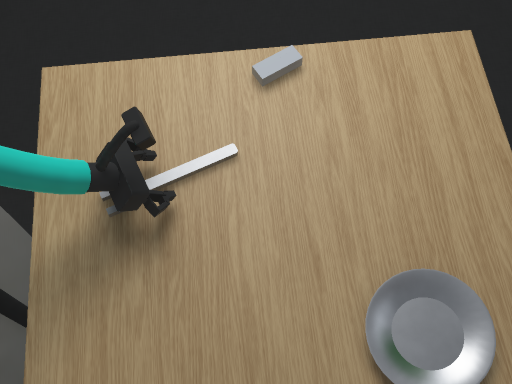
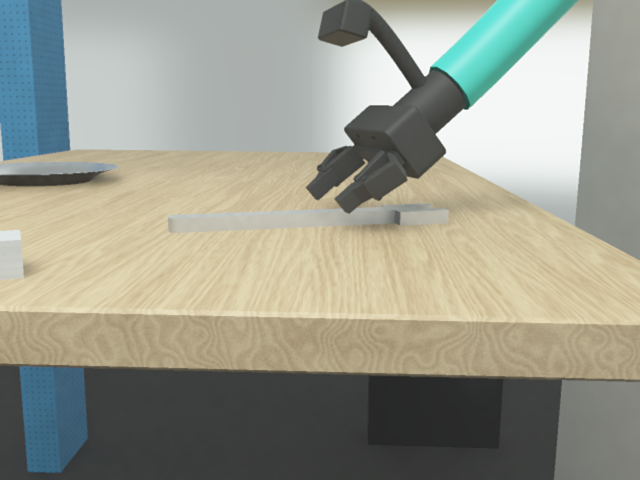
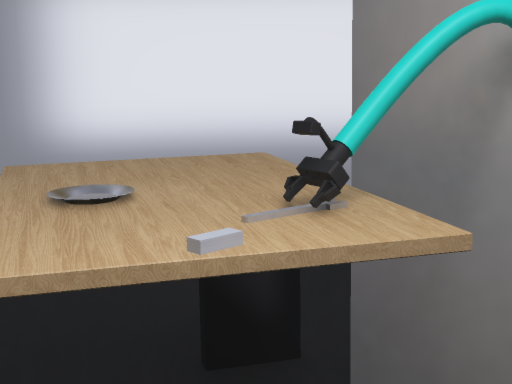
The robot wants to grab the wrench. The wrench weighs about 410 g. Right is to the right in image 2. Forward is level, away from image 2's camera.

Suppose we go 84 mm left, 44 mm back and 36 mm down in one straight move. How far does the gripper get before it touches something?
About 42 mm
